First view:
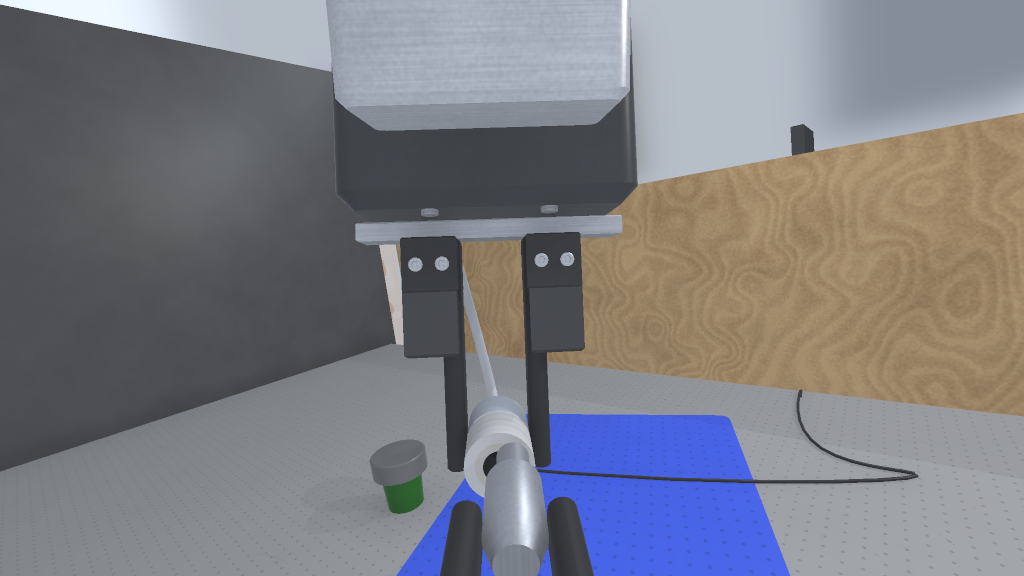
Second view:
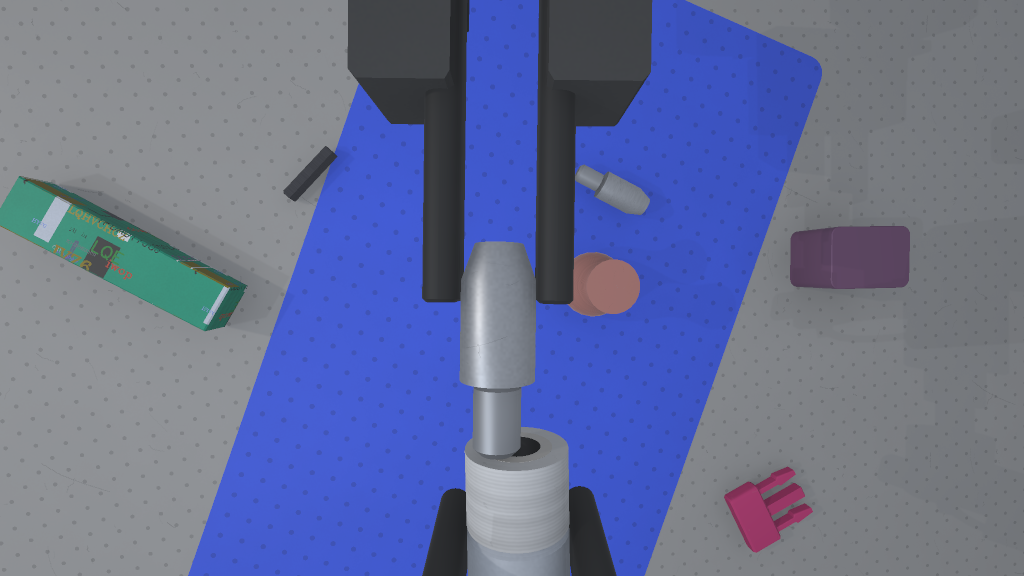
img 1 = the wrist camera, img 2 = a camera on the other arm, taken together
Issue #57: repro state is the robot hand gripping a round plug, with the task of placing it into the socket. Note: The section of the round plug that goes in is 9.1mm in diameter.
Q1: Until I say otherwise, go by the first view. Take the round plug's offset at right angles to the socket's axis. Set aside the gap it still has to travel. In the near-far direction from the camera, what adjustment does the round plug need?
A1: Move it farther from the camera.
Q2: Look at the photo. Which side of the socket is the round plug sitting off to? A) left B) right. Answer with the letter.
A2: B
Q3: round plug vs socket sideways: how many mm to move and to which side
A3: 4 mm, left
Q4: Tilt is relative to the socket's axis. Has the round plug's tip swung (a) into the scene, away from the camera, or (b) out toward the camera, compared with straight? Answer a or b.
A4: b
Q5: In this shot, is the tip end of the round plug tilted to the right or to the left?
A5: It's tilted to the right.
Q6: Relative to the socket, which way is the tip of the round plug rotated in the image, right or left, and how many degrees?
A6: Right, 1.9 degrees
